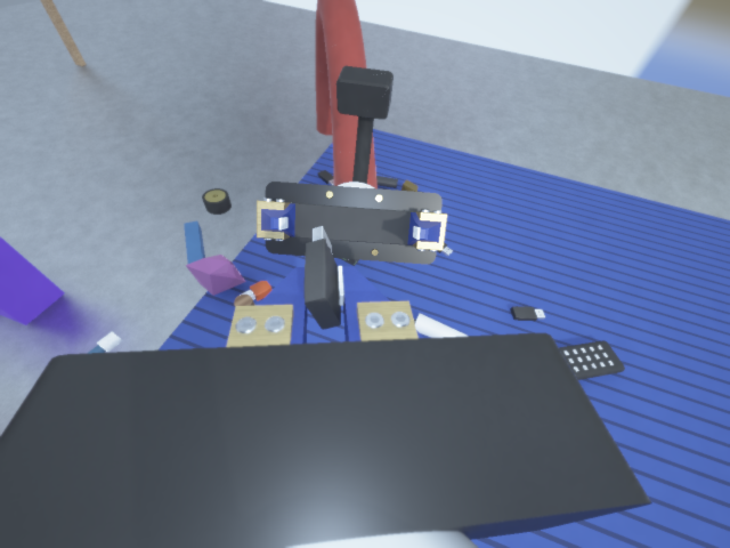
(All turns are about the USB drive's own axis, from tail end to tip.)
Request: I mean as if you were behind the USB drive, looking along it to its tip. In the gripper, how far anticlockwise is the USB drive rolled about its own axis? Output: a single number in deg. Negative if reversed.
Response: 20
